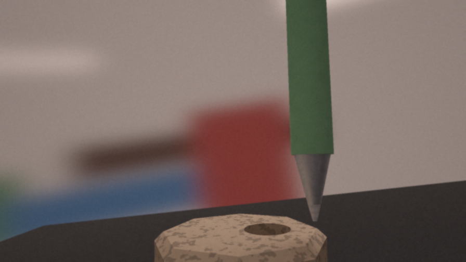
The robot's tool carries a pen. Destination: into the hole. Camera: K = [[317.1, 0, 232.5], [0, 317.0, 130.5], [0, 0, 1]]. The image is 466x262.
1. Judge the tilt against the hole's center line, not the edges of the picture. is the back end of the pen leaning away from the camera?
yes

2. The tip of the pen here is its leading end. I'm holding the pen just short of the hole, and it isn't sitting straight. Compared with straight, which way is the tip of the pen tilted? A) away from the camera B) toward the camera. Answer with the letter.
B

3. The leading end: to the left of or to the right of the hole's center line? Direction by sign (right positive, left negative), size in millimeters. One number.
12.9

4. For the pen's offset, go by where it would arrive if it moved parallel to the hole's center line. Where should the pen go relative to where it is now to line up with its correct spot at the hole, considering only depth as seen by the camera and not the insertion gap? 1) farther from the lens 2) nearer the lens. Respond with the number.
1

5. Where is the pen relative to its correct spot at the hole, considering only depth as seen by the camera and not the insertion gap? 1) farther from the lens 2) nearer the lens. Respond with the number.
2
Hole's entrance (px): (267, 228)
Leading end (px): (315, 220)
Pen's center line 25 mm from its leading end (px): (310, 124)
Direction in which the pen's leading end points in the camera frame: [0.01, 0.99, -0.11]
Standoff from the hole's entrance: 4.5 mm
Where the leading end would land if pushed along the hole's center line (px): (315, 238)
